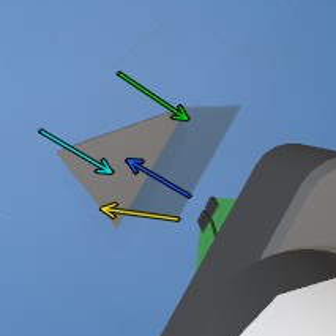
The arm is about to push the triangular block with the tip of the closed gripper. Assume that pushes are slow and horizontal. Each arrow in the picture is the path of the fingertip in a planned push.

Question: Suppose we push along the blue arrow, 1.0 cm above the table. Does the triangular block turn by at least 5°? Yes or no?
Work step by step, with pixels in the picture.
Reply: The push goes from (189, 196) to (128, 160).
In the picture, it goes mostly left.
The center of mass is at (121, 158).
The push's line passes through the center of mass.
Pushing left, through the center of mass, slides it with almost no turn.
Answer: No
